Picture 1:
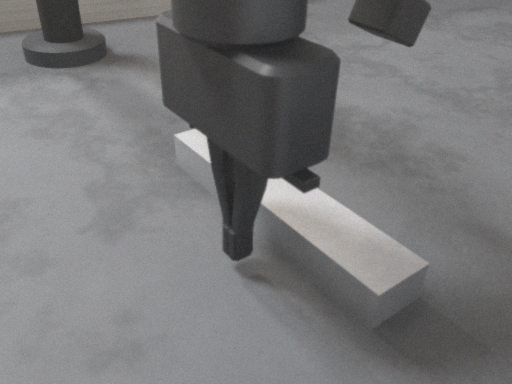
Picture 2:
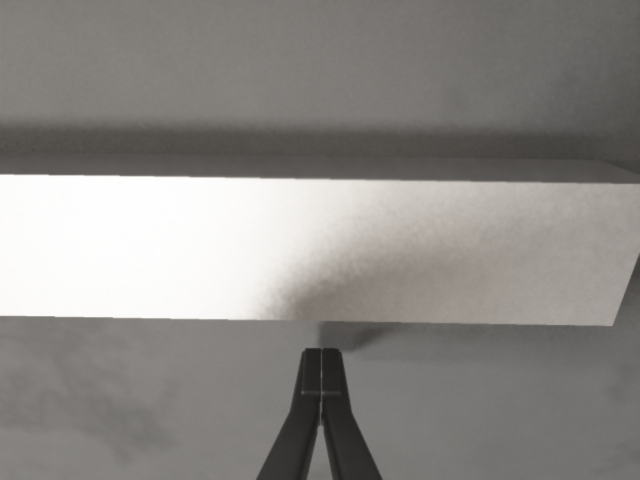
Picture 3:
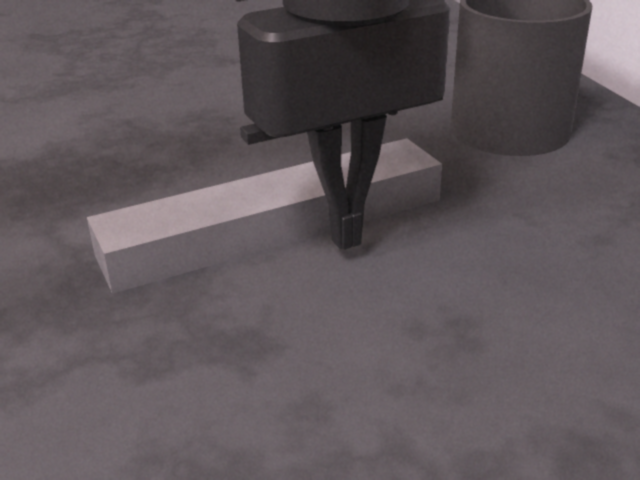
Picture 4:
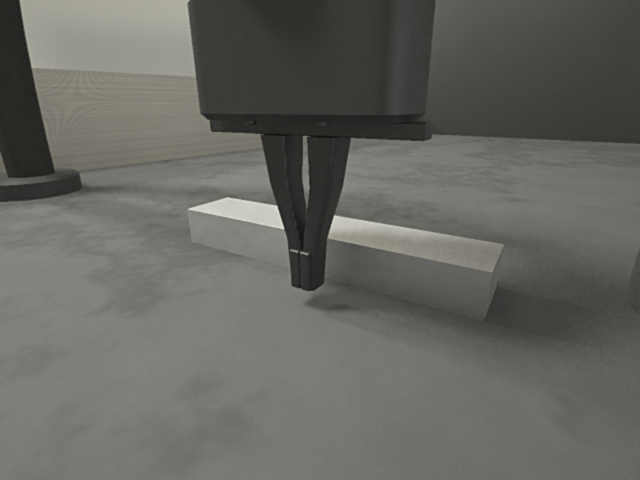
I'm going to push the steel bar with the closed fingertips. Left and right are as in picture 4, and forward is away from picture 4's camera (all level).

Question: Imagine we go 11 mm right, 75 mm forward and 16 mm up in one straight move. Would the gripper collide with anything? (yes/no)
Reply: yes
